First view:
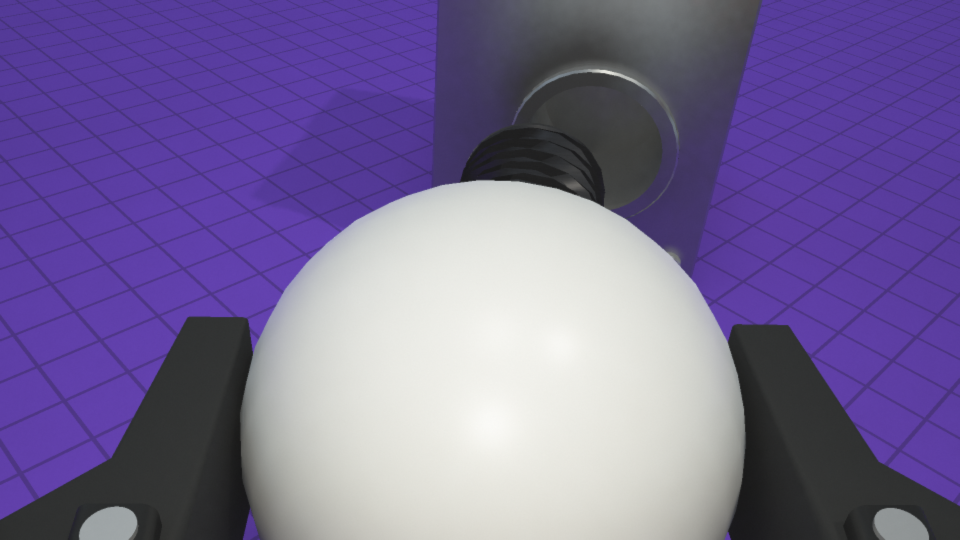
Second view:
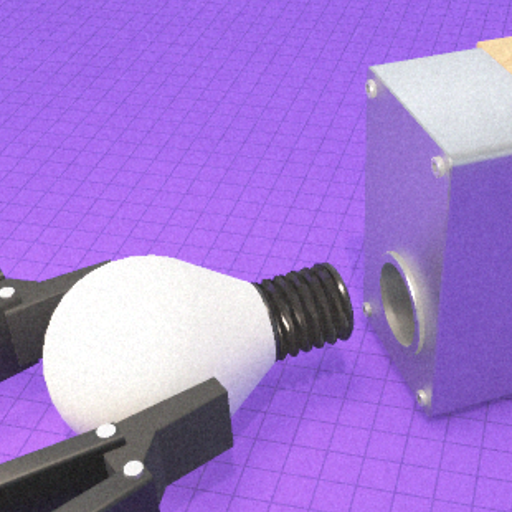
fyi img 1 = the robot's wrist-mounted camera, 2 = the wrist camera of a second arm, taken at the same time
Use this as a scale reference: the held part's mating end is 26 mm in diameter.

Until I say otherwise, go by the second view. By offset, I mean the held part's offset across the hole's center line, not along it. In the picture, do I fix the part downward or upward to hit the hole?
Fix it downward in the picture.
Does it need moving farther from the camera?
No.
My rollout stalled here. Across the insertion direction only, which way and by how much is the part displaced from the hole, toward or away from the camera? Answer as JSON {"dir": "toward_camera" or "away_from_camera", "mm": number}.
{"dir": "away_from_camera", "mm": 6.8}
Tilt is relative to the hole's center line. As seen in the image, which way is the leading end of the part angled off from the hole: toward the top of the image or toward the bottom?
top
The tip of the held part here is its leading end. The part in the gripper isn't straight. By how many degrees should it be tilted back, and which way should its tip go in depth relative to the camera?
4°, tip toward the camera
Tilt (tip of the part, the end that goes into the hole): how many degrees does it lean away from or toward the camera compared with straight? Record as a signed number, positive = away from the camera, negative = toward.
4°
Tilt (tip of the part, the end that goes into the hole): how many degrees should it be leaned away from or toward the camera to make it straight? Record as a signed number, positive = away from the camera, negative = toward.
-4°
